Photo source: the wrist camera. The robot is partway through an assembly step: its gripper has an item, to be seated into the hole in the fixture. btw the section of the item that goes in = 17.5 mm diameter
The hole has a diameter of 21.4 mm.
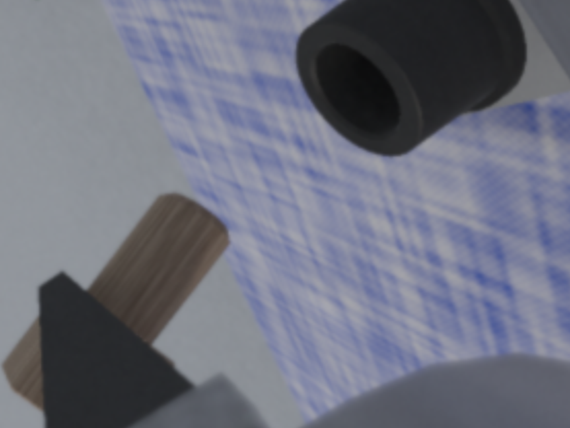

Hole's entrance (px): (353,92)
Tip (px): (199,212)
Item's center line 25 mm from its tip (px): (125,308)
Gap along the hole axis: 36.4 mm
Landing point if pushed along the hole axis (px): (344,106)

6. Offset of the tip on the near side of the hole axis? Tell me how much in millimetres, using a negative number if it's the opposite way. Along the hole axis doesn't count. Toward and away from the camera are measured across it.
-5.7

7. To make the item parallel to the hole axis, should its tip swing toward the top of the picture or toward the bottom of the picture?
Down

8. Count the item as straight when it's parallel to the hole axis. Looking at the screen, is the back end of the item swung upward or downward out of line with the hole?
downward

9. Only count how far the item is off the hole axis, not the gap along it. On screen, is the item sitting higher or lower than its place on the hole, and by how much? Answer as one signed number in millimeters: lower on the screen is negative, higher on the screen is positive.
-1.3 mm
